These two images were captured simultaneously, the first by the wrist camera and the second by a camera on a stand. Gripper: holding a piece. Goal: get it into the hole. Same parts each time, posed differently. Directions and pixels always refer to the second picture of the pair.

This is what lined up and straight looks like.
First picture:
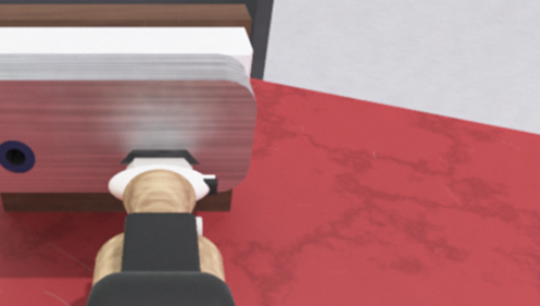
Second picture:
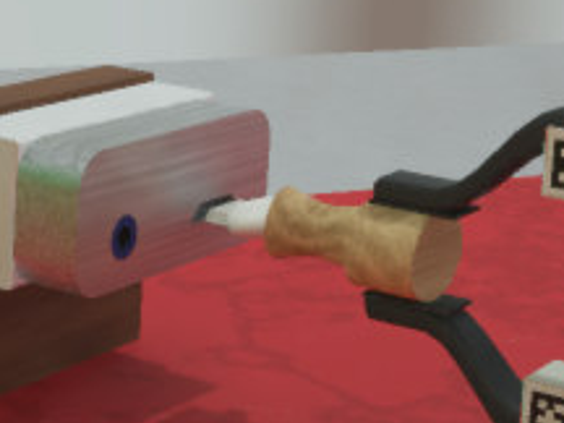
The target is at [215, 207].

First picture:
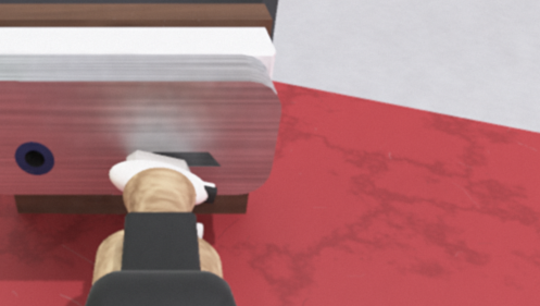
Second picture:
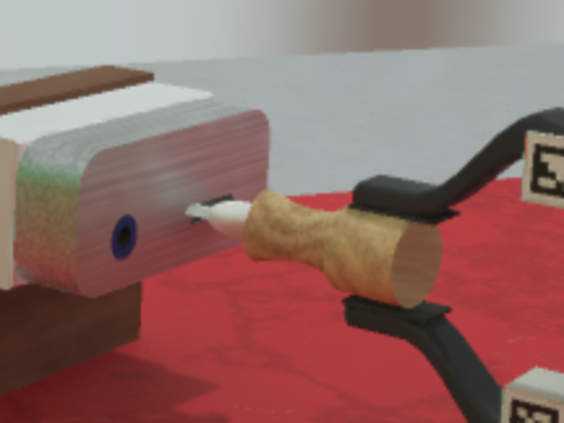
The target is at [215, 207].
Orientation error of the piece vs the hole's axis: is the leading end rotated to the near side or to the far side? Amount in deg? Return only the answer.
Near side, 0.4°

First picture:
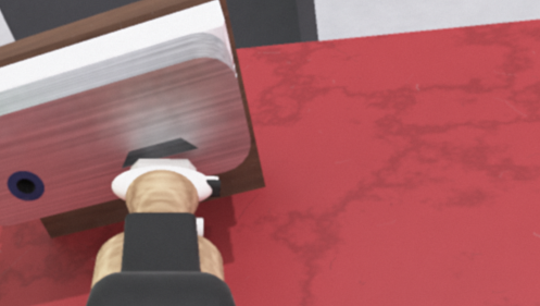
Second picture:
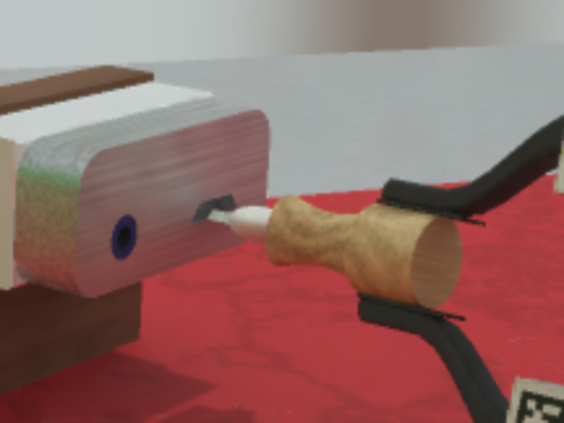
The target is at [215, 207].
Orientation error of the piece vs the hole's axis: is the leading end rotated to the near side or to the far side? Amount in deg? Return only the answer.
Far side, 1.5°

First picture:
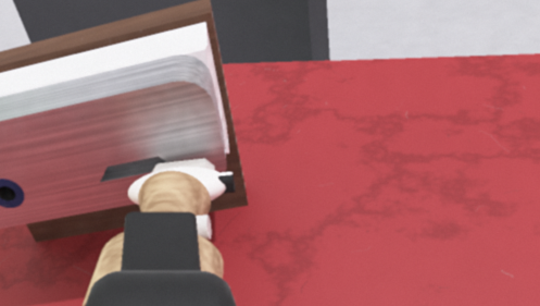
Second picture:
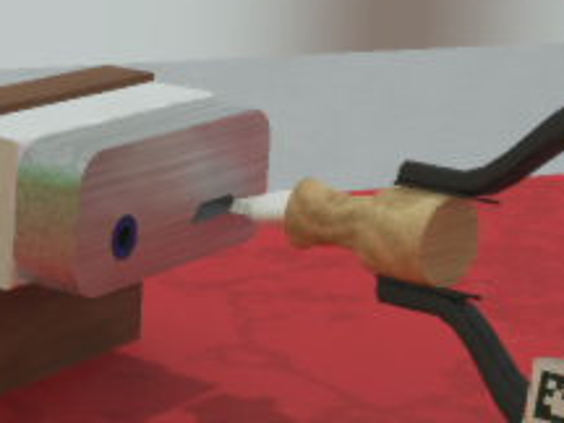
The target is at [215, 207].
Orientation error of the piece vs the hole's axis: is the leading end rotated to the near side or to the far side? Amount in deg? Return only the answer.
Far side, 5.9°

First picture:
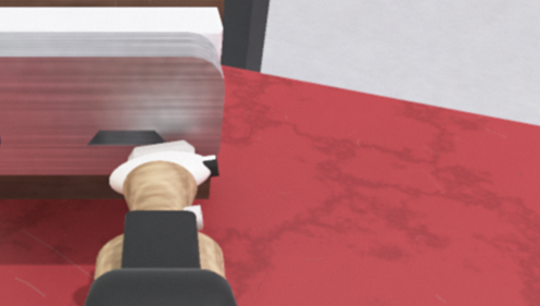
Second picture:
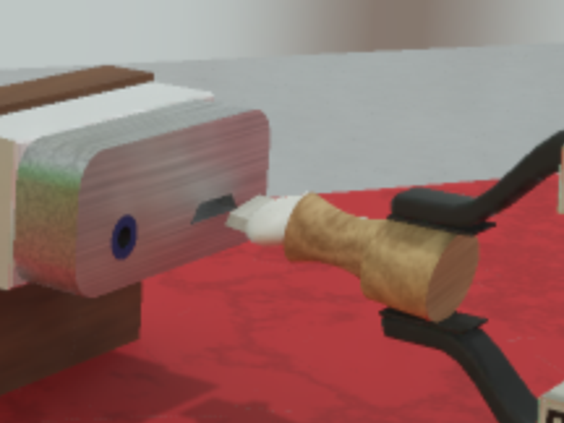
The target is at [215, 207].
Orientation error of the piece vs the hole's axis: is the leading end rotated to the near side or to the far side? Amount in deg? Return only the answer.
Near side, 1.3°

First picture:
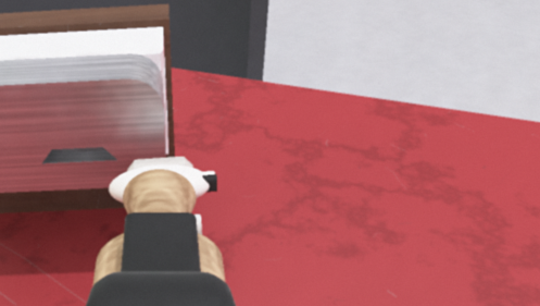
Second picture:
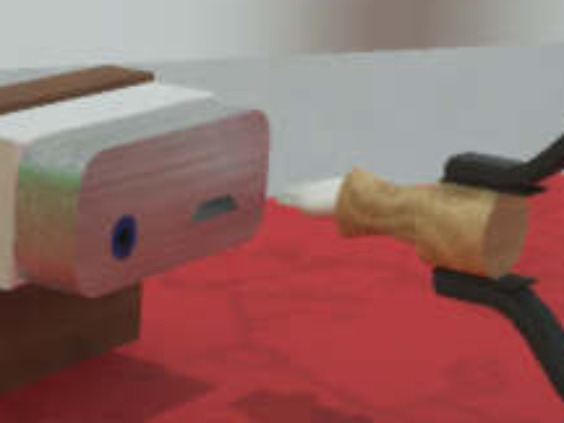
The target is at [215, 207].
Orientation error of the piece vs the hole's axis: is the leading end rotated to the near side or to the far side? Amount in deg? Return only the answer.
0.0°
